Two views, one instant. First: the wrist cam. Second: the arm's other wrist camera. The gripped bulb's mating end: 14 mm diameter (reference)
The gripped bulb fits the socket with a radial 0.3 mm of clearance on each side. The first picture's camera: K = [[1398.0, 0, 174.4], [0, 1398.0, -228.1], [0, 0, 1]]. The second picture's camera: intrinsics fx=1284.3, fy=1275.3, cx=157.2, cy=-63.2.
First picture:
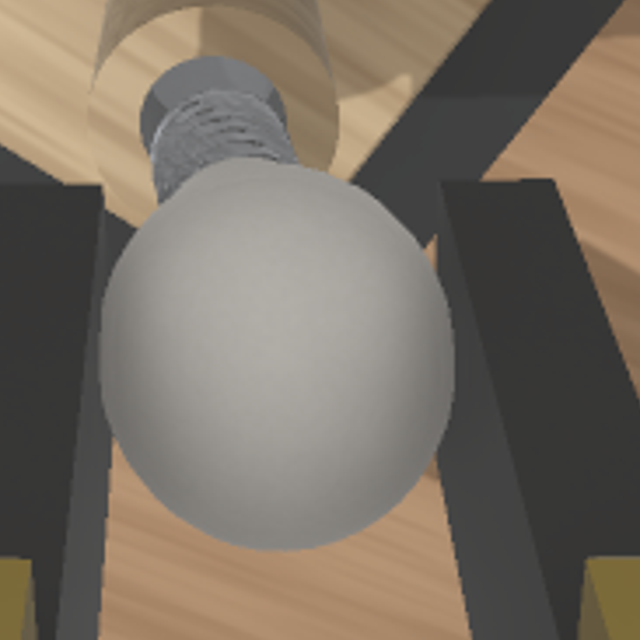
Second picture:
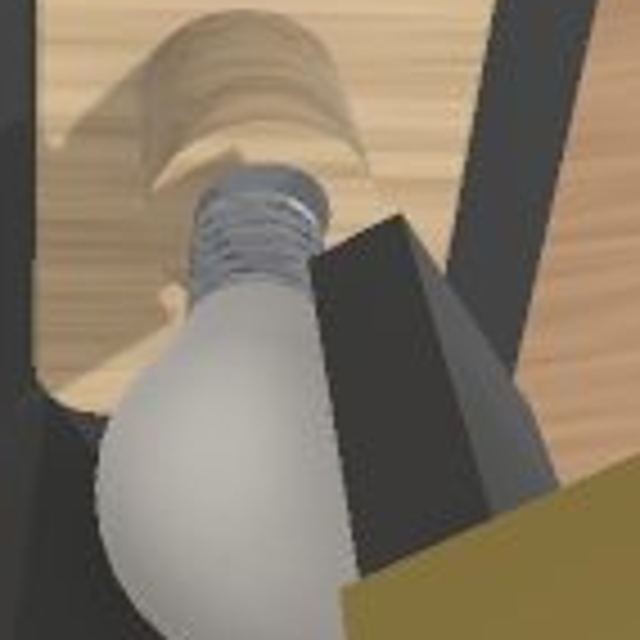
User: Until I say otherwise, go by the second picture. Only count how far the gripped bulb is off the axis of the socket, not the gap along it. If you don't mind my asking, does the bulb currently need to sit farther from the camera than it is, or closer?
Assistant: farther
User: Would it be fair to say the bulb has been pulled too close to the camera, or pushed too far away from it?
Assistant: pulled
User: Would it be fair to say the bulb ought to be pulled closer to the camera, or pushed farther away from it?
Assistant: pushed
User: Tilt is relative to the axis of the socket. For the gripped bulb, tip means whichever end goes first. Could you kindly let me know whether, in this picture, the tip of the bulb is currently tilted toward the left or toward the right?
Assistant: The tip is tilted toward the right.
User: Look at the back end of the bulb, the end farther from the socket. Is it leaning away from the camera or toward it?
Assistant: Away
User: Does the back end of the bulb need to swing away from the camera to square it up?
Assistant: No
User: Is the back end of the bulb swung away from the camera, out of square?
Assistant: Yes
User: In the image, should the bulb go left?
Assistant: No
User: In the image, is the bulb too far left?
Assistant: Yes
